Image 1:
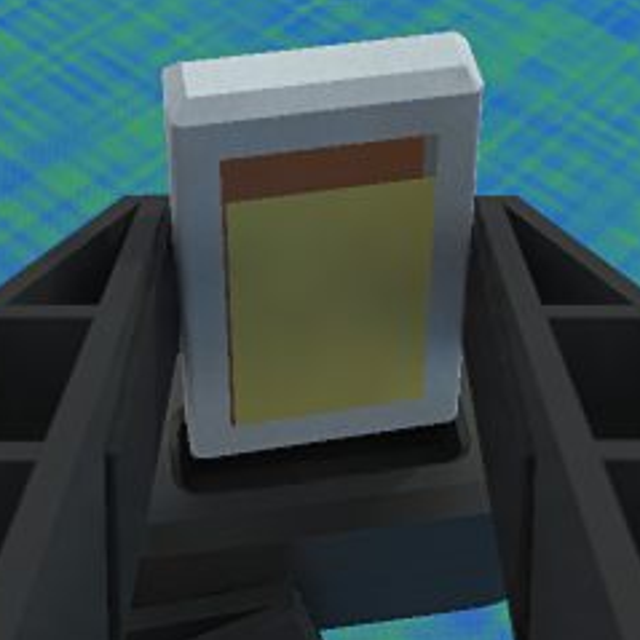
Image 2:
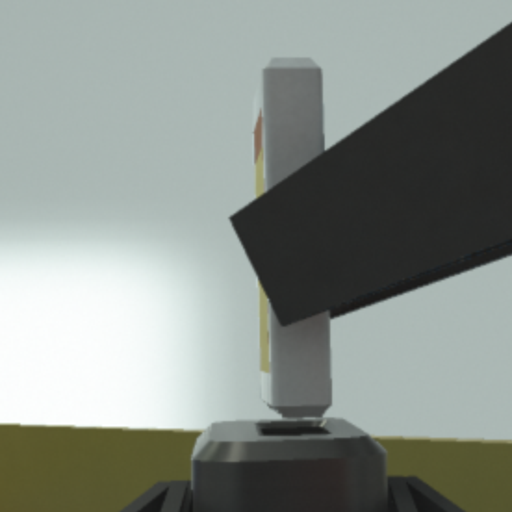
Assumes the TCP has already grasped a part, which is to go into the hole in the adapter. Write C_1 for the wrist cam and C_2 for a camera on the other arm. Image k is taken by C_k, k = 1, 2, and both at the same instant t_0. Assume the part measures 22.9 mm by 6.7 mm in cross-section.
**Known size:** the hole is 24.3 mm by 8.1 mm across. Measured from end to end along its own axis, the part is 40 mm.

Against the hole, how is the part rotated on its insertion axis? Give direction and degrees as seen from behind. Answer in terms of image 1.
Anticlockwise 2°

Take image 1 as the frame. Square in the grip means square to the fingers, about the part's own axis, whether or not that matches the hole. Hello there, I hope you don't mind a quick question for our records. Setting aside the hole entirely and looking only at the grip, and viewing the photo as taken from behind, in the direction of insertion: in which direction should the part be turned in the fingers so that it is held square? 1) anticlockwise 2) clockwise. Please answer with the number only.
2

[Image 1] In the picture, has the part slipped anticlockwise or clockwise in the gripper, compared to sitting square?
anticlockwise

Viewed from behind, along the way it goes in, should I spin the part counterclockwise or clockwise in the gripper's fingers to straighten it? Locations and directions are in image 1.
clockwise
